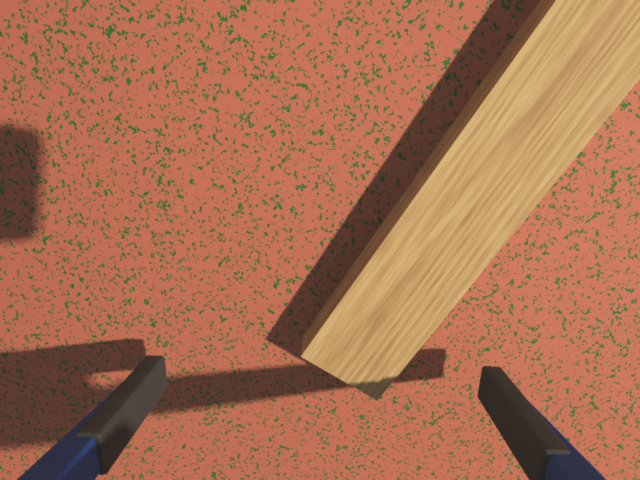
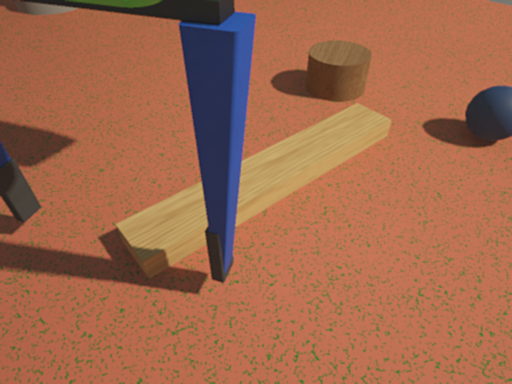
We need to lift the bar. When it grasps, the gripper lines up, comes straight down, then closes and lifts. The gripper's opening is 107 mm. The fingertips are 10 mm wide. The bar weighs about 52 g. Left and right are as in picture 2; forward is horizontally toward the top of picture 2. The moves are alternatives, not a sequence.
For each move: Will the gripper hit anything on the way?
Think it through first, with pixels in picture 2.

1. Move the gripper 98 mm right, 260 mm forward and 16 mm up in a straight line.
Path of the gripper's tip: (118, 240) to (285, 26)
Height above the table: 13 mm to 29 mm
After 193 mm, a finger hits the cylinder at (327, 63).
Answer: Yes

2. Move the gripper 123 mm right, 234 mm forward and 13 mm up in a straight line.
Path of the gripper's tip: (118, 240) to (312, 39)
Height above the table: 13 mm to 26 mm
After 199 mm, a finger hits the cylinder at (352, 64).
Answer: Yes
